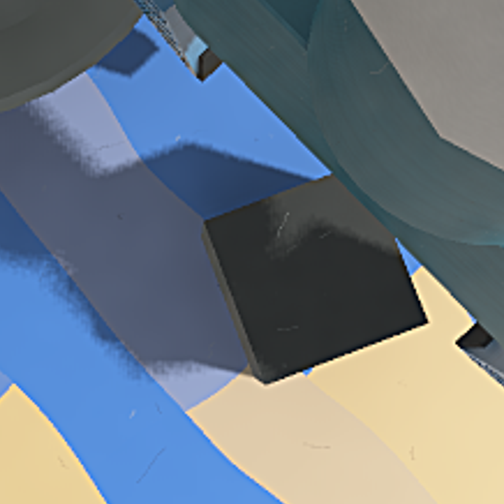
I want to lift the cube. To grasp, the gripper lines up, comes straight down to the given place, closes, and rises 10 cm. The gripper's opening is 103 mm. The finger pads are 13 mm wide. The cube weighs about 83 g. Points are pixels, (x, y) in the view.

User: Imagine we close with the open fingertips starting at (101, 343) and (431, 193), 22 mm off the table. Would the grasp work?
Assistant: Yes.
